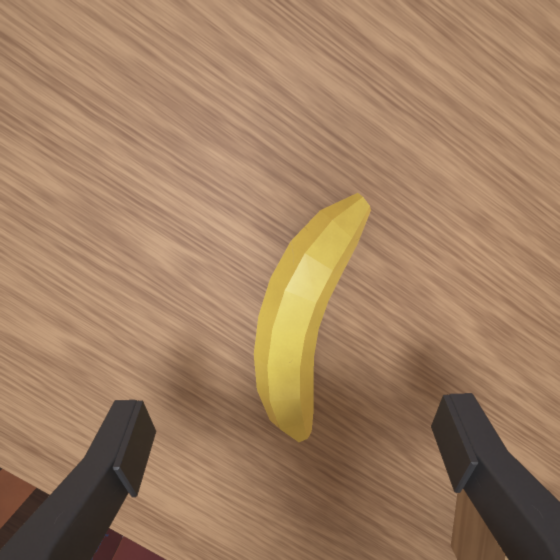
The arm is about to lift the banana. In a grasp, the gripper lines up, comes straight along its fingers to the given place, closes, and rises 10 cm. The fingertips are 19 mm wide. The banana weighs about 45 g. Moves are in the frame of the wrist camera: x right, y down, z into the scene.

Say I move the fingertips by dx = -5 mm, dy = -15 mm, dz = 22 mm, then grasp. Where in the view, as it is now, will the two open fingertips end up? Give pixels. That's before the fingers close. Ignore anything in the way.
(157, 358) and (401, 353)

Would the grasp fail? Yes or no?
Yes

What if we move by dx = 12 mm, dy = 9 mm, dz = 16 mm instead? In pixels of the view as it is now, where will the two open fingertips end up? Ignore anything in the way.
(196, 422) and (450, 418)

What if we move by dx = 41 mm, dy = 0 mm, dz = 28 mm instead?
(270, 391) and (505, 386)

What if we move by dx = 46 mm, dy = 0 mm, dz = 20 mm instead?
(281, 397) and (529, 392)
